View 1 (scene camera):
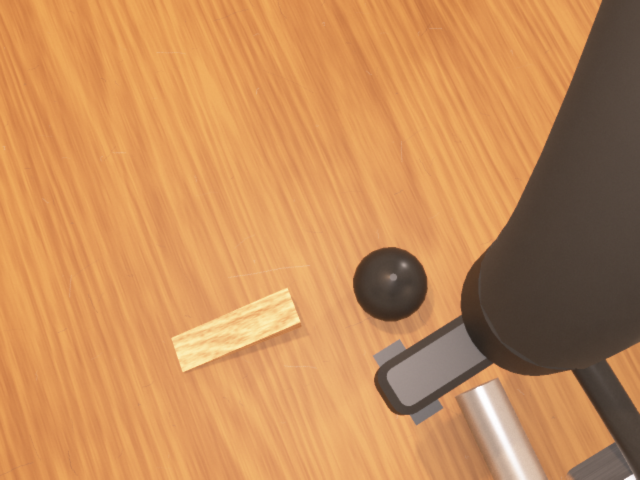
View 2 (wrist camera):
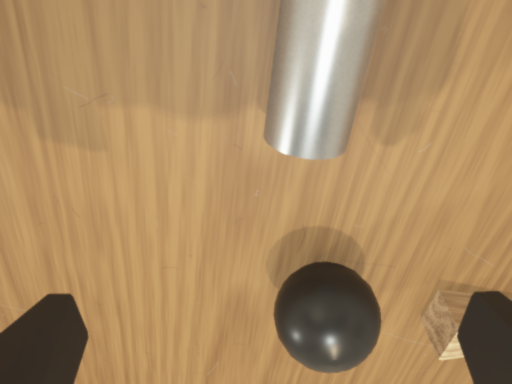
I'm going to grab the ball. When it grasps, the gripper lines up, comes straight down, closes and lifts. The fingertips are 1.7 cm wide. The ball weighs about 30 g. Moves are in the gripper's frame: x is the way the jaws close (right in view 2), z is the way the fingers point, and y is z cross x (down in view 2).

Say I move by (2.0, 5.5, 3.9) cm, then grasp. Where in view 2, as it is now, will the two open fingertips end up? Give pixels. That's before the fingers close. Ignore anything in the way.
(200, 326) and (437, 325)

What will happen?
It's held firmly, and lifts cleanly.

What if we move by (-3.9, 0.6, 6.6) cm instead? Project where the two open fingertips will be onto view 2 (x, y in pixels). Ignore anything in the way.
(58, 201) and (294, 197)

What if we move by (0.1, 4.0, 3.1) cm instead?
(143, 319) and (402, 318)
